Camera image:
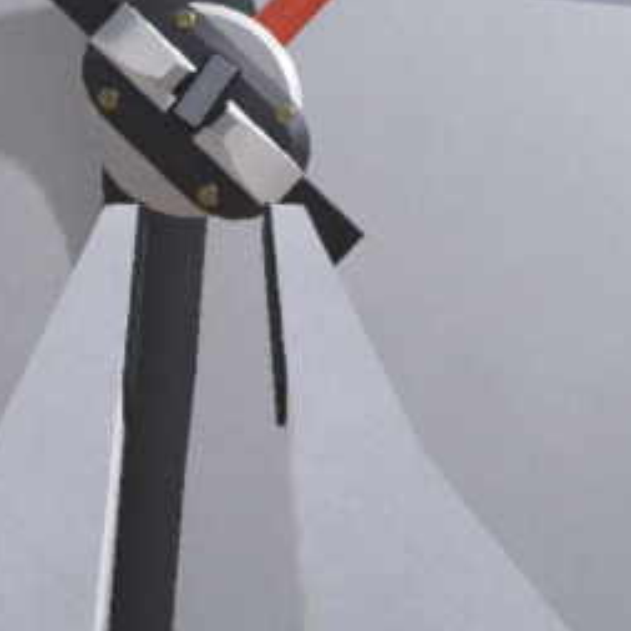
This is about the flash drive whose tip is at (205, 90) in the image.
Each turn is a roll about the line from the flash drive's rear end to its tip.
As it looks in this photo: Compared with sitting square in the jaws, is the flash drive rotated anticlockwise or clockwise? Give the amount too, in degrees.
Anticlockwise, 8 deg
